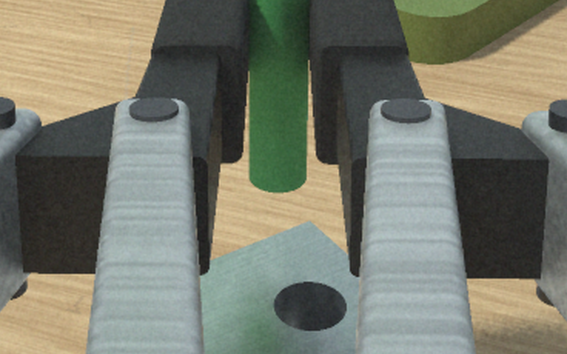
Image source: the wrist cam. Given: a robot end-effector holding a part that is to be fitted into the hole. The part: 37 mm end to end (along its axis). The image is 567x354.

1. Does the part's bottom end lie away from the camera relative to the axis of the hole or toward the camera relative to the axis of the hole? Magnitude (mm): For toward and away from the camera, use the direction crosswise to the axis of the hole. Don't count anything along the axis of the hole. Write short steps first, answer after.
Lower end at (277, 176), hole at (310, 305)
Gap along the axis ≈ 11.9 mm
Pushed straight in, it lands at (277, 244)
Its miss has a component of 59.9 px away from the camera
Scale that way ≈ 4.64 px/mm
Offset = 59.9 / 4.64 = 12.9 mm
=> Away, 12.9 mm
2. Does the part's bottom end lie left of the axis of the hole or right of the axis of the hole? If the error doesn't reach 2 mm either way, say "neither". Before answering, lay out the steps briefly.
Lower end at (277, 176), hole at (310, 305)
Gap along the axis ≈ 11.9 mm
Pushed straight in, it lands at (277, 244)
Its miss has a component of 33.7 px left
Scale that way ≈ 7.15 px/mm
Offset = 33.7 / 7.15 = 4.7 mm
=> Left
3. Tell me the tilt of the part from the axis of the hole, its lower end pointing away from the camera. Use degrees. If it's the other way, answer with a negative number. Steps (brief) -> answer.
If it were straight, the part would be seen about 55° from end-on
It's seen about 57° from end-on
Its rear end leans 57 - 55 = 2° away from the camera, so its lower end points toward the camera
=> -2
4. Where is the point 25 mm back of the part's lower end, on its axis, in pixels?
(279, 17)
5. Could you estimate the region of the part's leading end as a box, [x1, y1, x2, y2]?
[249, 161, 306, 192]
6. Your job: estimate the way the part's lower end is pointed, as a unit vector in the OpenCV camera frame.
[0.01, 0.92, 0.40]
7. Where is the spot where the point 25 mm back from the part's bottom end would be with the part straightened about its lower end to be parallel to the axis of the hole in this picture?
(278, 19)
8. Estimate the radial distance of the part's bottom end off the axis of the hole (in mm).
13.8 mm
